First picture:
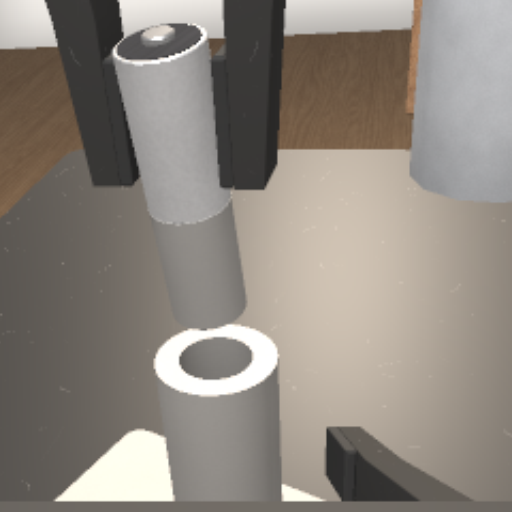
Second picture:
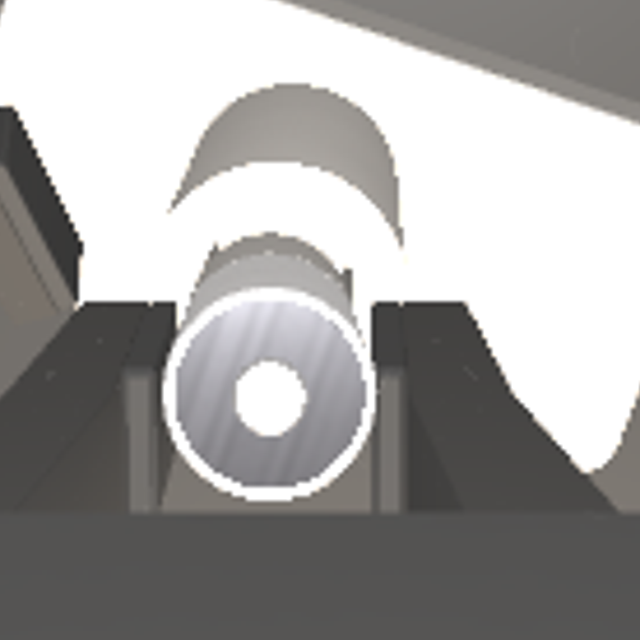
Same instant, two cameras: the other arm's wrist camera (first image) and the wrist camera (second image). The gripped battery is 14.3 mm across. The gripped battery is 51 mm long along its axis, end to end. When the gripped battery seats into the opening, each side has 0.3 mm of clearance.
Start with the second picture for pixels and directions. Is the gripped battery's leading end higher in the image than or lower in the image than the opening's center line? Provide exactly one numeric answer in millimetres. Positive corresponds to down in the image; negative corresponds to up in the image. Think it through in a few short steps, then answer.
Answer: Leading end at [269, 312], opening at [276, 292]
Gap along the axis ≈ 12.6 mm
Pushed straight in, it lands at [275, 279]
Its miss has a component of 12.5 px up in the image
Scale that way ≈ 10.28 px/mm
Offset = 12.5 / 10.28 = 1.2 mm
=> -1.2
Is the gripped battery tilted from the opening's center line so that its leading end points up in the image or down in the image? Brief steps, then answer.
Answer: Leading end at [269, 312]
50 mm back along its center line: [269, 394]
If it were straight, that would be at [239, 493]
The difference has a component of 96.7 px up in the image
At about 14.39 px/mm, that's 96.7 / 14.39 = 6.7 mm
Its rear end leans asin(6.7 / 50) = 8° that way, so its leading end points down in the image
=> down
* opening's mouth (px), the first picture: [215, 357]
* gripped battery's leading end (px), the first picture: [209, 307]
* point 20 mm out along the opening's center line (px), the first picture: [207, 269]
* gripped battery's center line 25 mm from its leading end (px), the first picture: [187, 191]
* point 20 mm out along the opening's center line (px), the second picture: [267, 346]
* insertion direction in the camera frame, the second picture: [0.00, -0.19, 0.98]
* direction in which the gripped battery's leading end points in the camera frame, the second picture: [-0.04, -0.06, 1.00]
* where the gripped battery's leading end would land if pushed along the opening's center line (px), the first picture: [214, 361]
